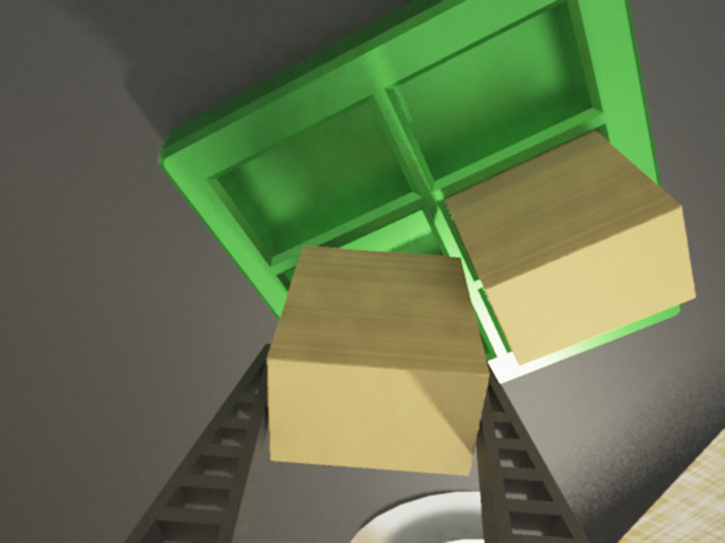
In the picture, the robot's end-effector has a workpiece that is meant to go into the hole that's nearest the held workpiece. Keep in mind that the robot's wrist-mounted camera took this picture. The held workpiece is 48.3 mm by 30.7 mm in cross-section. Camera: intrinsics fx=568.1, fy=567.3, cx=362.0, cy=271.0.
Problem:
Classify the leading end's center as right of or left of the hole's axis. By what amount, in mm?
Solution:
1.1 mm right
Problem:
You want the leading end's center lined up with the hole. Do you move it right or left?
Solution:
Left
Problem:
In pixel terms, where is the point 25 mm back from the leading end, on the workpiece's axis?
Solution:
(376, 338)
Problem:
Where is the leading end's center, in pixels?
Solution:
(378, 294)
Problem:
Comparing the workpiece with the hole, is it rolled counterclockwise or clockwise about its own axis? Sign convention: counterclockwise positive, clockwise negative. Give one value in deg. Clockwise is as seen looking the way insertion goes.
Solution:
-29
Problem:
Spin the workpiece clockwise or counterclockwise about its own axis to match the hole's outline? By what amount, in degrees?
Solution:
29 degrees counterclockwise
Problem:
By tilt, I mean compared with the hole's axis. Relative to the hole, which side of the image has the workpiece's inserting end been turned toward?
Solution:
Right
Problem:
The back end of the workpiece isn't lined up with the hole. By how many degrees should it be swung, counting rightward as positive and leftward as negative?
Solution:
+7°
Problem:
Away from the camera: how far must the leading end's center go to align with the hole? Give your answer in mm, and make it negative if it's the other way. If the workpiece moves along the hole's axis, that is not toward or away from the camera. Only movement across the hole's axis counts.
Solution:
0.9
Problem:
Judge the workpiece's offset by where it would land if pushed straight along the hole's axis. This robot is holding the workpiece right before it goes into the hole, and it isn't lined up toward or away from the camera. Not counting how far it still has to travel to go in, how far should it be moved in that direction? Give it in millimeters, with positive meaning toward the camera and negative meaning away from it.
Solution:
-0.9 mm
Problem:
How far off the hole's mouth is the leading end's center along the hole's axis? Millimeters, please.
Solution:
8.7 mm
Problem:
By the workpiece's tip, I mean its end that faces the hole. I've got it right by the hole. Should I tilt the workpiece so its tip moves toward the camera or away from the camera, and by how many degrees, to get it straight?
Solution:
Tip toward the camera, 9°
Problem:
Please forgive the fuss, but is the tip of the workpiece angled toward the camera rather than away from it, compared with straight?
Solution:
No
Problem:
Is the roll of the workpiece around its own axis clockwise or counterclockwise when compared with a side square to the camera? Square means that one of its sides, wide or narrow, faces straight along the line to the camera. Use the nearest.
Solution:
Clockwise
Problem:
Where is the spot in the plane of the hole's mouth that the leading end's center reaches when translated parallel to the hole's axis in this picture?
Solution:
(375, 278)
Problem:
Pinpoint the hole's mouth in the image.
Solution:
(372, 280)
